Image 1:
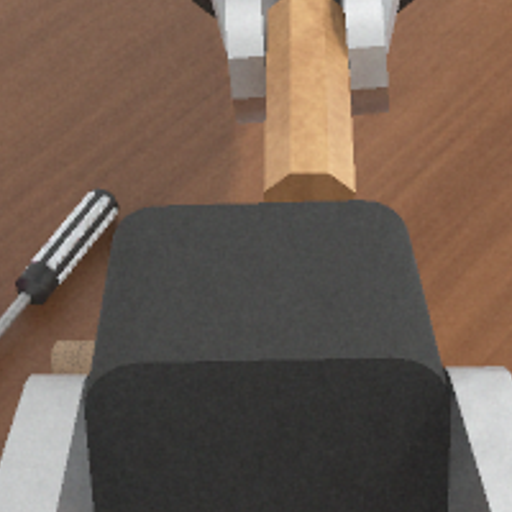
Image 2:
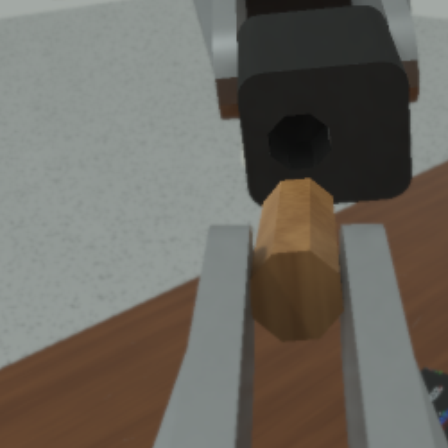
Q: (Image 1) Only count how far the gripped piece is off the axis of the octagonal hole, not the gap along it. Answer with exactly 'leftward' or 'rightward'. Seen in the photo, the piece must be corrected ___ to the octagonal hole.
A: leftward
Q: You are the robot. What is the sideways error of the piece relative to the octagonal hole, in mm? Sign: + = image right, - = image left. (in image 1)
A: +1 mm
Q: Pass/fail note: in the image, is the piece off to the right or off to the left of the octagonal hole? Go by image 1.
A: Off to the right
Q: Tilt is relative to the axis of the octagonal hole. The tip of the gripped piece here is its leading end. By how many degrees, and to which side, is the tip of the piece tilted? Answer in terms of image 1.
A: 4° to the left
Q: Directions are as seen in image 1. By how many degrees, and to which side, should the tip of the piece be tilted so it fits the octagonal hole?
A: 4° to the right
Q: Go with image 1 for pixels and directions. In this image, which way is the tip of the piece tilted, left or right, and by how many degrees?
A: Left, 4 degrees
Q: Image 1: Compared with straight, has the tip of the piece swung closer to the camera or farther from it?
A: farther
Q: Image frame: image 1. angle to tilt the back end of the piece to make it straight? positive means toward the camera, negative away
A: -18°
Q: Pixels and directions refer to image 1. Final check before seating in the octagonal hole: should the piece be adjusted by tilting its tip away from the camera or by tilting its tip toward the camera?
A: It should be adjusted by tilting its tip 18° toward the camera.
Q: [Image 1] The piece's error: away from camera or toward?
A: Toward the camera.
